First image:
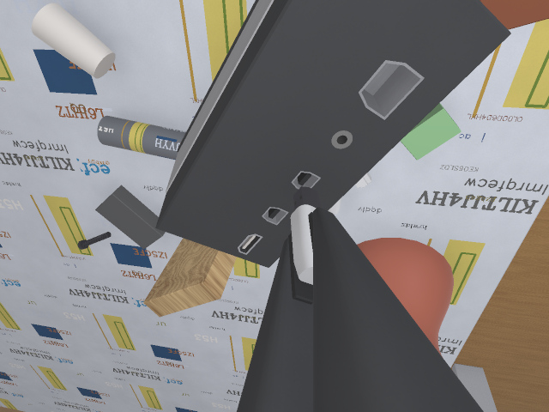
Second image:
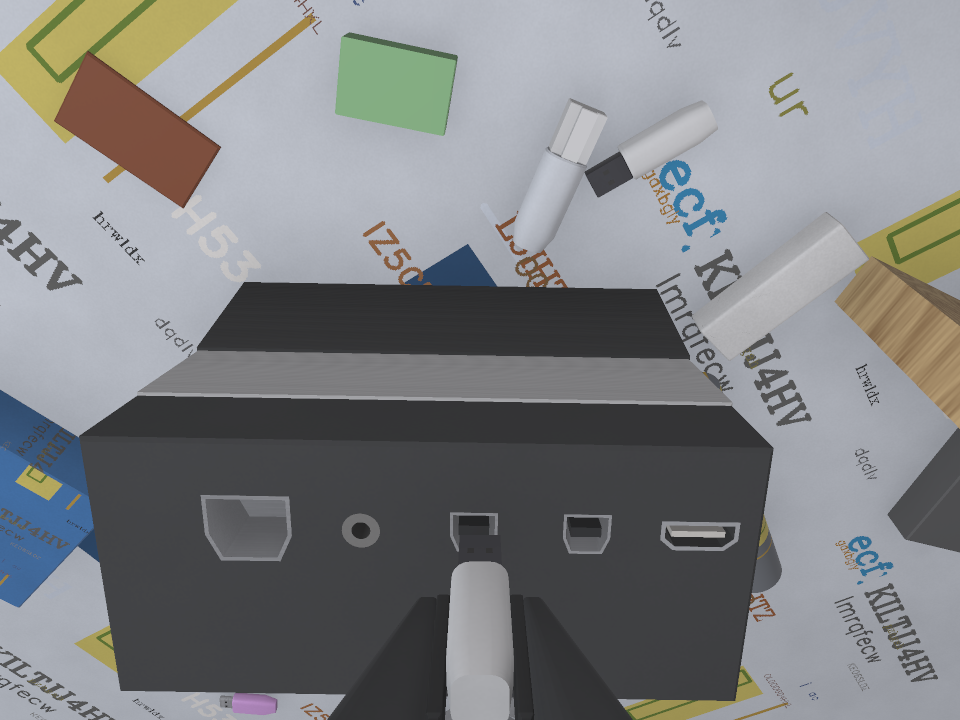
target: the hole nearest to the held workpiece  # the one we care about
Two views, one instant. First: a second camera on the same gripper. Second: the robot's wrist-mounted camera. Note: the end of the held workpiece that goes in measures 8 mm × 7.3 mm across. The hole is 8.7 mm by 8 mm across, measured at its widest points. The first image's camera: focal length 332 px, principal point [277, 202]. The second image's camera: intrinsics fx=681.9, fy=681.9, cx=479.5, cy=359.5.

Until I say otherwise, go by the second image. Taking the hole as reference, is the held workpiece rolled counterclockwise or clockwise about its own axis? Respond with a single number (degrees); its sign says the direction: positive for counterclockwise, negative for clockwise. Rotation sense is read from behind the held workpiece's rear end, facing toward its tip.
1

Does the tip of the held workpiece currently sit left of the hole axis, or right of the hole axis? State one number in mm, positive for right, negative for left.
1.3

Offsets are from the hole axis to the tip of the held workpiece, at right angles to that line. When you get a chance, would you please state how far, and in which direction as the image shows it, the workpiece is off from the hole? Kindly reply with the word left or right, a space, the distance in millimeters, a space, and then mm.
right 1.3 mm

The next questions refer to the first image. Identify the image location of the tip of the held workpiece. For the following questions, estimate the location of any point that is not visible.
[304, 194]

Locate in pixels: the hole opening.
[304, 181]

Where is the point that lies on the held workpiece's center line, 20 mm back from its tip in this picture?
[309, 231]

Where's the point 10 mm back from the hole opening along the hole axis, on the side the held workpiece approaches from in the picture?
[307, 197]

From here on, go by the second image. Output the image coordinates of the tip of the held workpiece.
[479, 550]

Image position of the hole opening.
[473, 532]

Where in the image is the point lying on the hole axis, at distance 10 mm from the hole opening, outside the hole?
[473, 559]

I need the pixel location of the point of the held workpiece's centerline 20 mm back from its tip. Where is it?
[479, 616]

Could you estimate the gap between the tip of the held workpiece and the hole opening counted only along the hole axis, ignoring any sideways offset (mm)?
6.7

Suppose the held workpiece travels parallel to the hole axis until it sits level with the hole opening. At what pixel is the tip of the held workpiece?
[480, 532]

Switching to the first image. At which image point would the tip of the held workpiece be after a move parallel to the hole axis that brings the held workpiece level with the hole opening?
[303, 183]

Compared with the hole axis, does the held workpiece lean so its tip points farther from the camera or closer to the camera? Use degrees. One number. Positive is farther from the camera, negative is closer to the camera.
0
